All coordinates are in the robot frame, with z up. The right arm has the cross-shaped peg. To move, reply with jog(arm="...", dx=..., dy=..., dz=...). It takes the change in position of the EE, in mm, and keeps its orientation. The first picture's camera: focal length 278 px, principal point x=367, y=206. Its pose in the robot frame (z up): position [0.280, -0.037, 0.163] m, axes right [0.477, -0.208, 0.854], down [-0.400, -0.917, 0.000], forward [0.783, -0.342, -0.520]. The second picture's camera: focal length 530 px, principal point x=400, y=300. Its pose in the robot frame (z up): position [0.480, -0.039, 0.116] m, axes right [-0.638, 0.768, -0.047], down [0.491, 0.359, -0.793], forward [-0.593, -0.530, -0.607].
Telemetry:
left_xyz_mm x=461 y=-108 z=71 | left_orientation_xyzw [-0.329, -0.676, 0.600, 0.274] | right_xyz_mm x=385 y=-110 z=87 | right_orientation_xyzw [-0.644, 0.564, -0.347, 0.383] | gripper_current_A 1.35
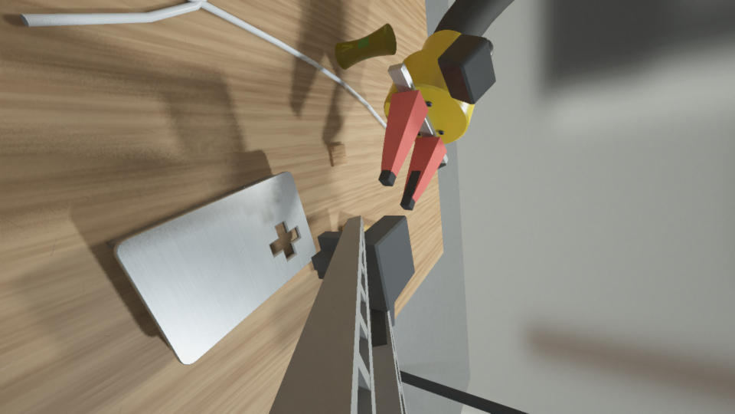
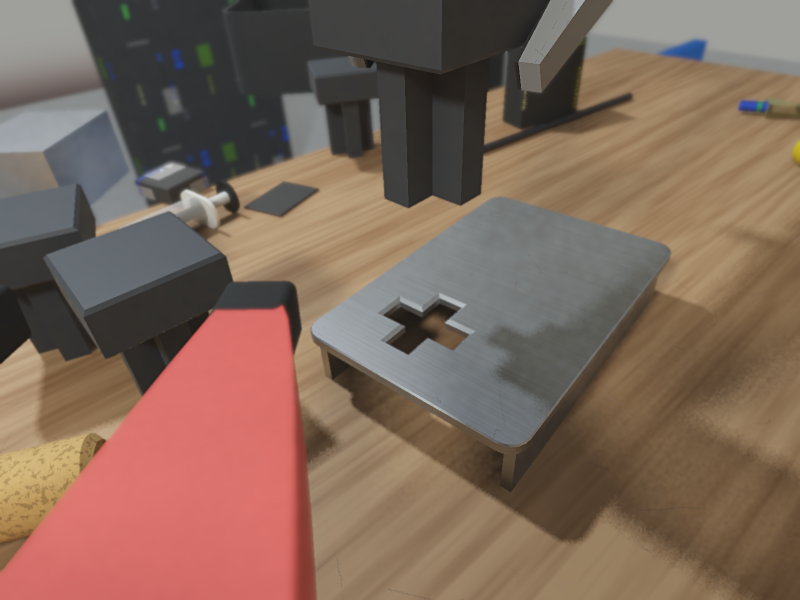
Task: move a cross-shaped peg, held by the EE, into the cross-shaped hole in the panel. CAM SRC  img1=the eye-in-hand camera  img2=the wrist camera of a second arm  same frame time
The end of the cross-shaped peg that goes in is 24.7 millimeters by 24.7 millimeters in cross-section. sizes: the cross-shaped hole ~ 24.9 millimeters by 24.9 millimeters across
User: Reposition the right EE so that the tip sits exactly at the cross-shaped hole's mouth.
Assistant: jog(arm="right", dx=6, dy=2, dz=-39)
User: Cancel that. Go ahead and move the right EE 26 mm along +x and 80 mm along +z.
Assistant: jog(arm="right", dx=26, dy=0, dz=80)
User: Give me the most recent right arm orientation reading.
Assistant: [-0.644, 0.564, -0.347, 0.383]
